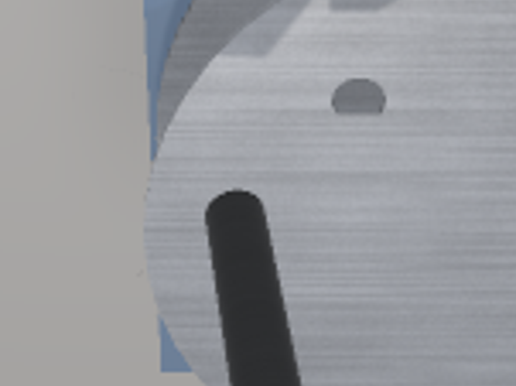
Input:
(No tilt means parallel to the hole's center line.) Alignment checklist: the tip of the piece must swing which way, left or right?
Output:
right

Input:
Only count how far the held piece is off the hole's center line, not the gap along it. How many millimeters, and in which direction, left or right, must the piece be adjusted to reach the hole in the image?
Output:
18.5 mm, right

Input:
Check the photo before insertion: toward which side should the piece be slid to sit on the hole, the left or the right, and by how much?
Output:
The right, 18.5 mm

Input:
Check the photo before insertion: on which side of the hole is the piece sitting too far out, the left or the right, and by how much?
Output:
The left, 18.5 mm

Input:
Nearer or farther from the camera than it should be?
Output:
nearer

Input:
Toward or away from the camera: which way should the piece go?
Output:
Away from the camera
